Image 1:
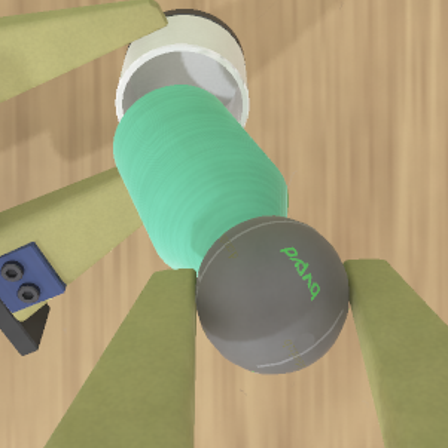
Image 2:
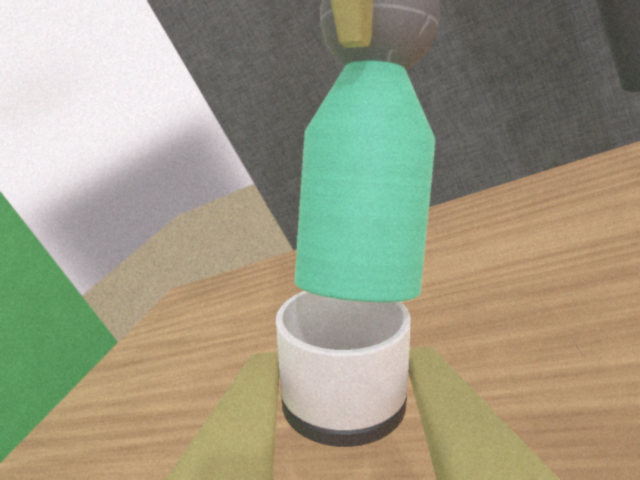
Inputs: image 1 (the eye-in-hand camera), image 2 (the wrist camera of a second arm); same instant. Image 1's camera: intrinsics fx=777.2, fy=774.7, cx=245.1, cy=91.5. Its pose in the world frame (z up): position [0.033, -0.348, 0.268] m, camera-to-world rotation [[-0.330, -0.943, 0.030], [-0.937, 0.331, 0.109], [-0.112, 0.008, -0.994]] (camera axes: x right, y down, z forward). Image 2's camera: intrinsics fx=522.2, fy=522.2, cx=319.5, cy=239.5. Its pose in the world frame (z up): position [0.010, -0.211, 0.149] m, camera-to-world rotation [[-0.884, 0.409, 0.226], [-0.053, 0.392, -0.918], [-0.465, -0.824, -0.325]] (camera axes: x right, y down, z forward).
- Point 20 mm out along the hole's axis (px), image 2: (341, 233)
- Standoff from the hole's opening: 8.5 mm
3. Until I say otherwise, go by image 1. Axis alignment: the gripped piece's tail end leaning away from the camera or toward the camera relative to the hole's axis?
Toward
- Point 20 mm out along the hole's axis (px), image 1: (179, 149)
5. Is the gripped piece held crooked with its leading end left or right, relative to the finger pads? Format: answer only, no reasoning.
Left
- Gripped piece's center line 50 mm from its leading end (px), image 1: (256, 268)
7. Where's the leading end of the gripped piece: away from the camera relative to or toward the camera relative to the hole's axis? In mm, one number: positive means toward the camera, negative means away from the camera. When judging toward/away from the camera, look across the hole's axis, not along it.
-4.3
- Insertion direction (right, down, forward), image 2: [0.03, 0.92, 0.39]
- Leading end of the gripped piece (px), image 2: (357, 288)
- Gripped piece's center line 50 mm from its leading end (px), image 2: (376, 50)
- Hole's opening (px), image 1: (182, 106)
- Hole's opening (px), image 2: (342, 314)
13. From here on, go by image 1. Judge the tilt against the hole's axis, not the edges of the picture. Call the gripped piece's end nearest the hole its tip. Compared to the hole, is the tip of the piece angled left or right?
Left.
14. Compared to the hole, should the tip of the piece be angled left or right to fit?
Right.
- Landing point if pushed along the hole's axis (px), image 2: (357, 322)
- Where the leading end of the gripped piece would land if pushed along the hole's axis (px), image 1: (174, 122)
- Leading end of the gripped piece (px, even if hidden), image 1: (173, 140)
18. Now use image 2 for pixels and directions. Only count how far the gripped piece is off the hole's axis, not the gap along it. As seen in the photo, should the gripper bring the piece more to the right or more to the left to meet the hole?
It should bring it more to the left.
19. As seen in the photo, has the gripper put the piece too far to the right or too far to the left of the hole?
It has put it too far to the right.
